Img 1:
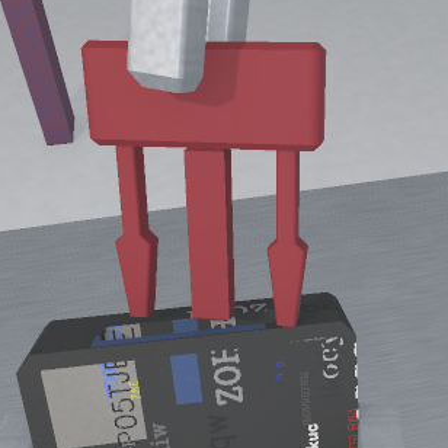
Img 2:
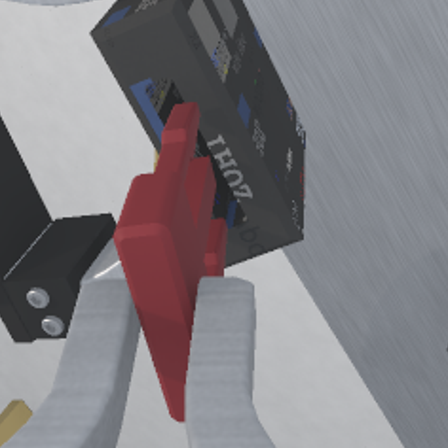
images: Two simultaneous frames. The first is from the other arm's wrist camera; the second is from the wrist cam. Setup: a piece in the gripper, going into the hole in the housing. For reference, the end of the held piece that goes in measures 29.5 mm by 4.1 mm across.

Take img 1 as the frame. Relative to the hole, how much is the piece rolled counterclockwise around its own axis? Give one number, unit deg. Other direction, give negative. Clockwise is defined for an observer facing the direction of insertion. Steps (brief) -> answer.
Across its leading end, its midline runs from [133, 311] to [296, 321]
Matched to the hole, that would run from [128, 320] to [297, 312]
So it's rolled about 15° clockwise
Final answer: -15
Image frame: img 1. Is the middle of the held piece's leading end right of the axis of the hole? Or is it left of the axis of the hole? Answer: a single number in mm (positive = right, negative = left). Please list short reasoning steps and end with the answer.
Leading end at [214, 316], hole at [200, 323]
Gap along the axis ≈ 1.1 mm
Pushed straight in, it lands at [214, 322]
Its miss has a component of 14.7 px right
Scale that way ≈ 6.36 px/mm
Offset = 14.7 / 6.36 = 2.3 mm
Final answer: +2.3
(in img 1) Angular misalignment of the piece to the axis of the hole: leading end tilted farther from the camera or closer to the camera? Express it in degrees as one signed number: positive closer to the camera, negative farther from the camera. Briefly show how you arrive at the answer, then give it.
Leading end at [214, 316]
30 mm back along its center line: [206, 123]
If it were straight, that would be at [192, 123]
The difference has a component of 0.3 px closer to the camera
At about 0.71 px/mm, that's 0.3 / 0.71 = 0.4 mm
Its rear end leans asin(0.4 / 30) = 1° that way, so its leading end points farther from the camera
Final answer: -1
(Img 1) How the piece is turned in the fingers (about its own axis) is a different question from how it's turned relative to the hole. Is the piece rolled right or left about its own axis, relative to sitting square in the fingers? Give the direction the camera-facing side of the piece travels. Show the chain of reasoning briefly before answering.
Across its leading end, its midline runs from [133, 311] to [296, 321]
Square in the fingers, that would run from [138, 307] to [294, 326]
So it's rolled about 7° right
Final answer: right
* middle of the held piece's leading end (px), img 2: [201, 170]
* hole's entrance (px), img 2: [197, 156]
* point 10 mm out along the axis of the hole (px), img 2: [189, 183]
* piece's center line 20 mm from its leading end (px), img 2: [188, 238]
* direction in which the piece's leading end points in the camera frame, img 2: [0.00, -0.47, 0.88]
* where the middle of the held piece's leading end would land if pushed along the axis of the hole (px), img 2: [202, 167]
